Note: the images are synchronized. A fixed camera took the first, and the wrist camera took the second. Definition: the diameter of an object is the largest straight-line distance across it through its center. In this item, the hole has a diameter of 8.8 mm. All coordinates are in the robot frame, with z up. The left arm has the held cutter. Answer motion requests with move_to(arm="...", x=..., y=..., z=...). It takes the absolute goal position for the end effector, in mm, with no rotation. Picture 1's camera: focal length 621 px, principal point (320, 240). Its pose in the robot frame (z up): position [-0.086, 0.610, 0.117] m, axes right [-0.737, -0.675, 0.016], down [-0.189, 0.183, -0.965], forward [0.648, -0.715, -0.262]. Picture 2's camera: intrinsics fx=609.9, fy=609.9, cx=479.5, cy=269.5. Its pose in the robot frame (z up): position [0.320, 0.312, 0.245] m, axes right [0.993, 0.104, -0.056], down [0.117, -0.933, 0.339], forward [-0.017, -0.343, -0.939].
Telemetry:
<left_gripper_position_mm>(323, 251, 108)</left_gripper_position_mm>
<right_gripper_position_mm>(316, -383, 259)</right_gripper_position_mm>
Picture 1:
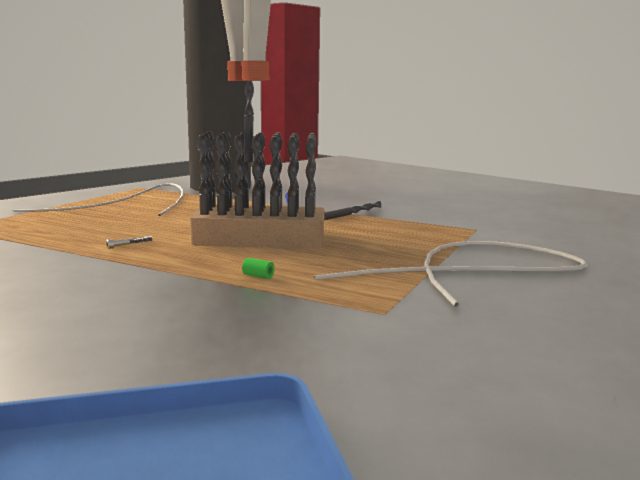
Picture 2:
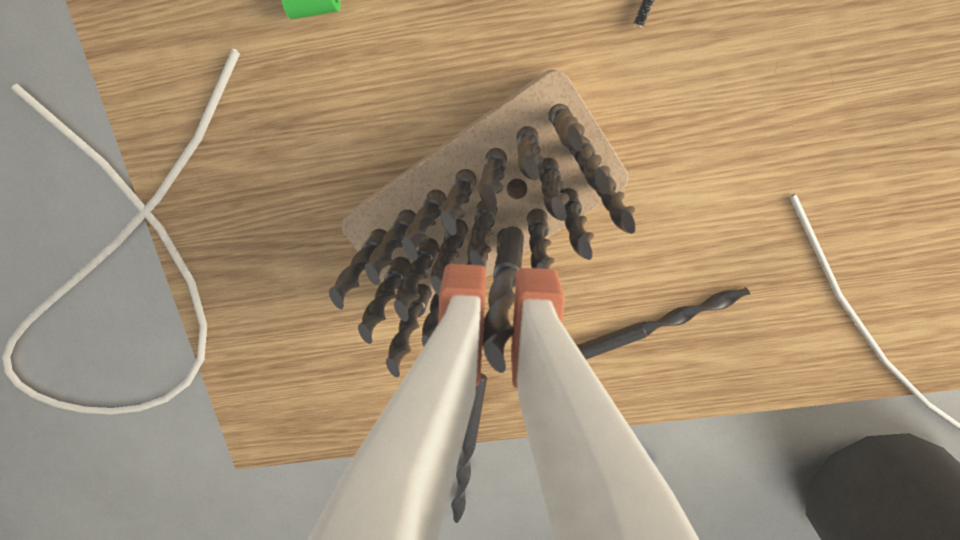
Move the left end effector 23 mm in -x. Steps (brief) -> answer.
Now at (323, 251, 108)
Move by (-23, 0, 0)
x: 323 - 23 = 300
y: 251 + 0 = 251
z: 108 + 0 = 108
Final answer: move_to(arm="left", x=300, y=251, z=108)
